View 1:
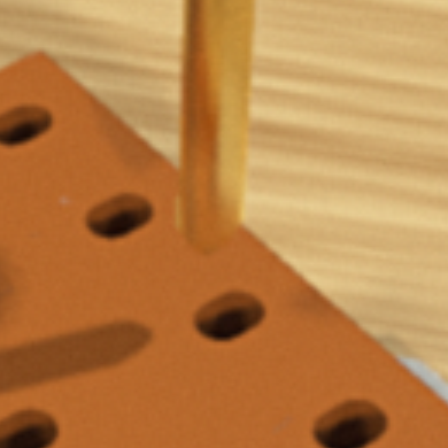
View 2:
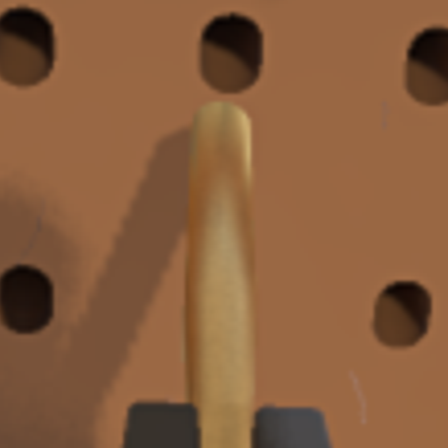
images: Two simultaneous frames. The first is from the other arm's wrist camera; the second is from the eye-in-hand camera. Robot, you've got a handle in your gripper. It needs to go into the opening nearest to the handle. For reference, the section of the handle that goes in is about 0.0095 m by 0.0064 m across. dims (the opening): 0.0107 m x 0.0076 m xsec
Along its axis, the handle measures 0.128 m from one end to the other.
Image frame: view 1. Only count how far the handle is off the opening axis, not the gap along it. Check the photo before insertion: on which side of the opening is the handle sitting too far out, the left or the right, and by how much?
The left, 3.2 mm
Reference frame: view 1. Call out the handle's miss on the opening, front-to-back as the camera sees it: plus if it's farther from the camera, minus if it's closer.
-1.0 mm
